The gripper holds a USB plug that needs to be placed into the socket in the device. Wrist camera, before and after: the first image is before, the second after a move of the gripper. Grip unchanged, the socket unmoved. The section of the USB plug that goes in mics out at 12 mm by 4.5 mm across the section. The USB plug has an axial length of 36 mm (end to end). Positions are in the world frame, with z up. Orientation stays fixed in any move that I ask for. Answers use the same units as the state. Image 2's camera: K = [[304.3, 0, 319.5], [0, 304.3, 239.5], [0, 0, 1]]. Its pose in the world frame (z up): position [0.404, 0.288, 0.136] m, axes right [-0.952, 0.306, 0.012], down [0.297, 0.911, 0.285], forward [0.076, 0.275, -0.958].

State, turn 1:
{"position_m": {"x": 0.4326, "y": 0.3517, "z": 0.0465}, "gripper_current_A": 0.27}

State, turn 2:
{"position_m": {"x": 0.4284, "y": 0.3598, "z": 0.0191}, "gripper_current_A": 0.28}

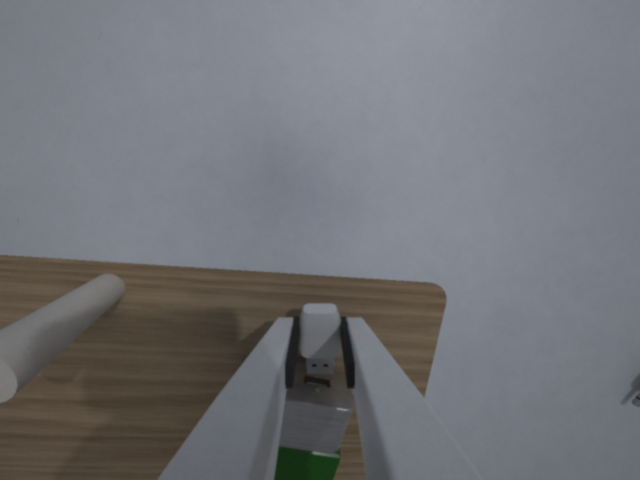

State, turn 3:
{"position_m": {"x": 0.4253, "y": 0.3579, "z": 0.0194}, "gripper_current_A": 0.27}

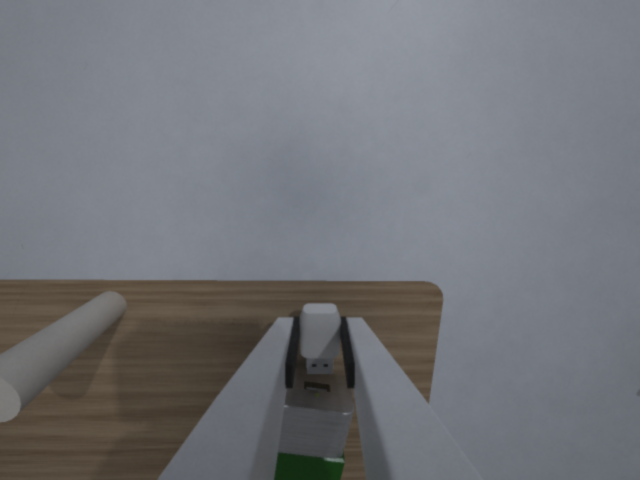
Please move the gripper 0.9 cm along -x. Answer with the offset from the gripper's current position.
{"x": -0.0090, "y": 0.0000, "z": 0.0000}
